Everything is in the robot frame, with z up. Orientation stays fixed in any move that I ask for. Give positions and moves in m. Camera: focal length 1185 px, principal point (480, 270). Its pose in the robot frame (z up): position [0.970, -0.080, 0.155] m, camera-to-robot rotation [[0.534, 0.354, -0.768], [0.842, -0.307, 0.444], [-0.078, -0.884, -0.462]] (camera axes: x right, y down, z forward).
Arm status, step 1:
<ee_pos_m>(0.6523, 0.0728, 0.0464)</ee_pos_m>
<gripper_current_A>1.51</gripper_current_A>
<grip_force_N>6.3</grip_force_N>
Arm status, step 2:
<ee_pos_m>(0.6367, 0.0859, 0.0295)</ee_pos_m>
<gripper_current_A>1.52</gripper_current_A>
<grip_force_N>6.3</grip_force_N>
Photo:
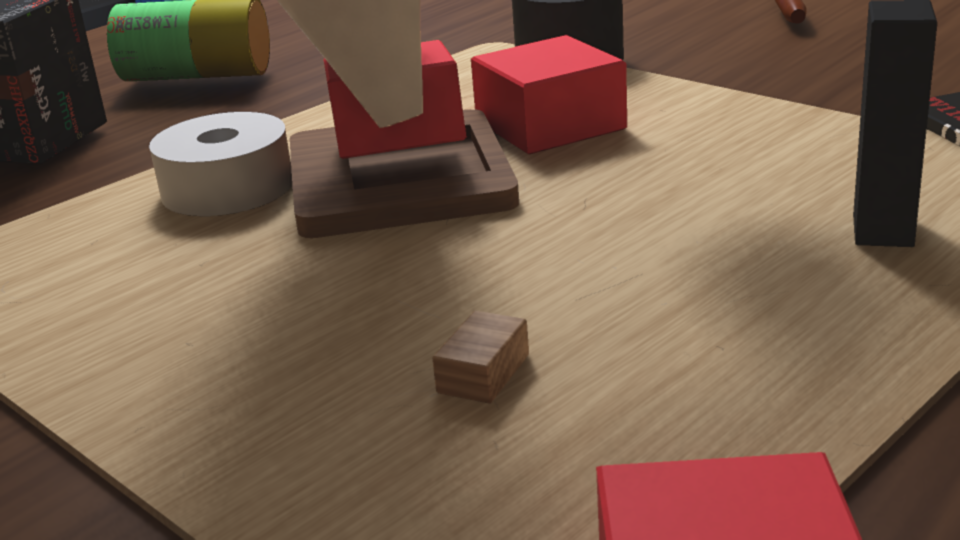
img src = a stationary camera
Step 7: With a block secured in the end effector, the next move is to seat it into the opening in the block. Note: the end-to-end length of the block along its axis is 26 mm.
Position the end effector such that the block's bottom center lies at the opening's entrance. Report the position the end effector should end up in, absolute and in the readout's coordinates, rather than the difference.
(0.6384, 0.0904, 0.0215)

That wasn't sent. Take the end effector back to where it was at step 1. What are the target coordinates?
(0.6523, 0.0728, 0.0464)

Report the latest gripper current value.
1.52 A
